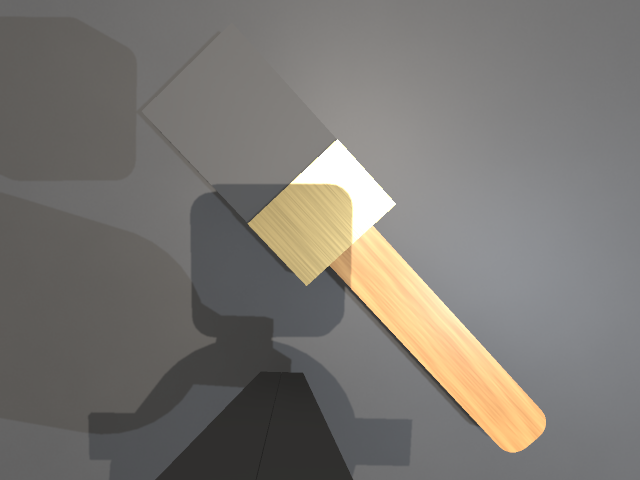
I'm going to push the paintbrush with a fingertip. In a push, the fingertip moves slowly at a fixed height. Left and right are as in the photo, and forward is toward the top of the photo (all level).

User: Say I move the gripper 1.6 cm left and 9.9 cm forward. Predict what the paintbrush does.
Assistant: It slides, and turns clockwise by about 20° (seen from above).

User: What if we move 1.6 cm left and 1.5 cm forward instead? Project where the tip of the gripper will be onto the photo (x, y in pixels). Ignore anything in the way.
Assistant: [233, 341]

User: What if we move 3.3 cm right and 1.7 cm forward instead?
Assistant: [383, 334]
